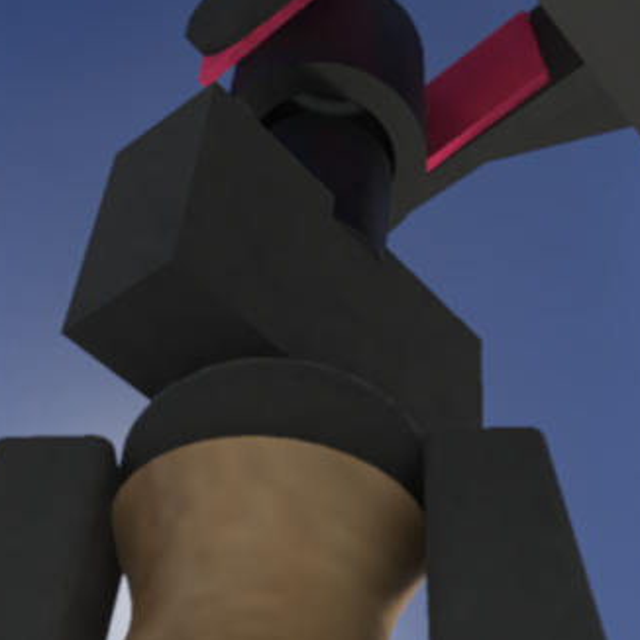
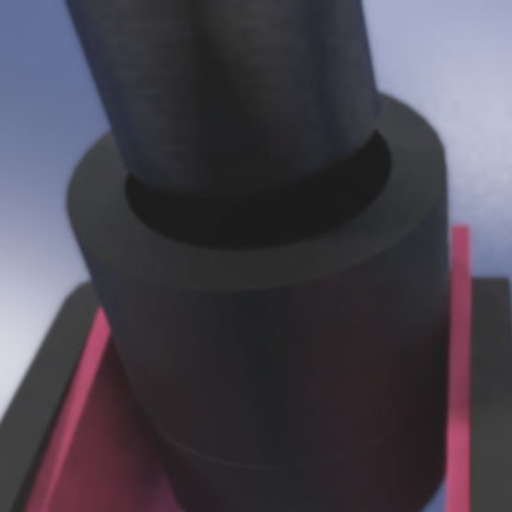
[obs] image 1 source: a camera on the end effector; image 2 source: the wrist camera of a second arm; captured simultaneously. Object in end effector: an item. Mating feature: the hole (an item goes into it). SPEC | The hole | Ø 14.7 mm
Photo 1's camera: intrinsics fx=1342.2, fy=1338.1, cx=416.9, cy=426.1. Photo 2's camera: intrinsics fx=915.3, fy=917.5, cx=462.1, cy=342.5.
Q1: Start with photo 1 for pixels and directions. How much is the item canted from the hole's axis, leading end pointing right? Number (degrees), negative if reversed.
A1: 1
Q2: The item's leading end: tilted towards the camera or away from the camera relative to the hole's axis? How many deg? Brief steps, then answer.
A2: Leading end at (320, 170)
50 mm back along its center line: (266, 585)
If it were straight, that would be at (284, 511)
The difference has a component of 81.6 px away from the camera
At about 10.23 px/mm, that's 81.6 / 10.23 = 8.0 mm
Its tail end leans asin(8.0 / 50) = 9° that way, so its leading end points towards the camera
Final answer: Towards, 9°
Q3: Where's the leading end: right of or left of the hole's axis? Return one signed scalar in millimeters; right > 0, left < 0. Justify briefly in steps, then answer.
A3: Leading end at (320, 170), hole at (321, 162)
Gap along the axis ≈ 2.0 mm
Pushed straight in, it lands at (321, 161)
Its miss has a component of 0.1 px left
Scale that way ≈ 10.13 px/mm
Offset = 0.1 / 10.13 = 0.0 mm
Final answer: 0.0
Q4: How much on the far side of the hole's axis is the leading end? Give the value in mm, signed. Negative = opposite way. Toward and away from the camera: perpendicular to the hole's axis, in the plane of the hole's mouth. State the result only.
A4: 0.0
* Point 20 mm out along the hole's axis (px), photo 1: (310, 268)
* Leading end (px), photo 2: (255, 137)
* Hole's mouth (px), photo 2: (260, 167)
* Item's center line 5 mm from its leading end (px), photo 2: (231, 46)
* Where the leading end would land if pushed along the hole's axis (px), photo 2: (261, 168)
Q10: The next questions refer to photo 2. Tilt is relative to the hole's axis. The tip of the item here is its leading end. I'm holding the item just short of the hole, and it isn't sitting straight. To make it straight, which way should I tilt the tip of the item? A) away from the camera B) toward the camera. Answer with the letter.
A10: A
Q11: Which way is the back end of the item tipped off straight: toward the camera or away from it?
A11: The back end is tipped away from the camera.
